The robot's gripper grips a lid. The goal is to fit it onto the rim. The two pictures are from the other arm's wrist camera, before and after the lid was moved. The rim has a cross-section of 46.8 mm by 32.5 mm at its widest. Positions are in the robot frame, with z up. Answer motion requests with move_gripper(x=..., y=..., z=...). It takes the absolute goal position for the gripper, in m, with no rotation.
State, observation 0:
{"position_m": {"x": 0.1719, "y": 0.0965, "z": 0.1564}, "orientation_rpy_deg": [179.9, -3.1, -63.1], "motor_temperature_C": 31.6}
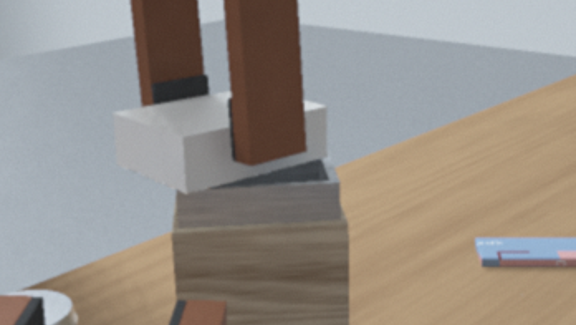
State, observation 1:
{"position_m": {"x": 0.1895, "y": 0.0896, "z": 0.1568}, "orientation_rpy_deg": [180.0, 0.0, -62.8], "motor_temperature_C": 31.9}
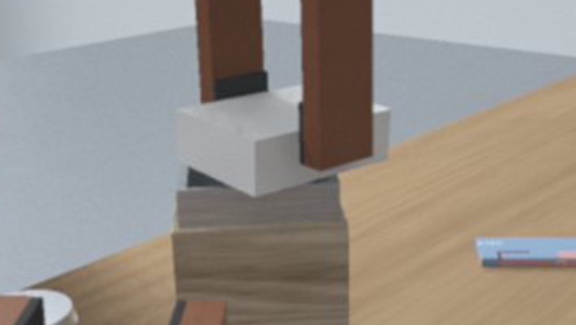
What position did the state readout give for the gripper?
{"x": 0.1895, "y": 0.0896, "z": 0.1568}
